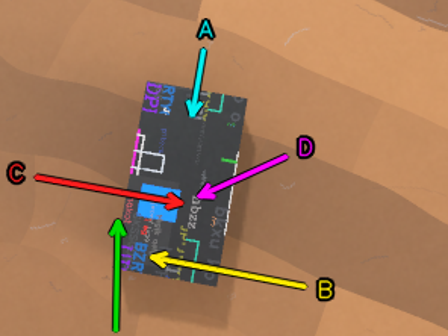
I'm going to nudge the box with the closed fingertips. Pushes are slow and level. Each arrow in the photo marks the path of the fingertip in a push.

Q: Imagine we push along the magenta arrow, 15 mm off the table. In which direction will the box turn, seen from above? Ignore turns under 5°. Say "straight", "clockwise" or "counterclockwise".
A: clockwise
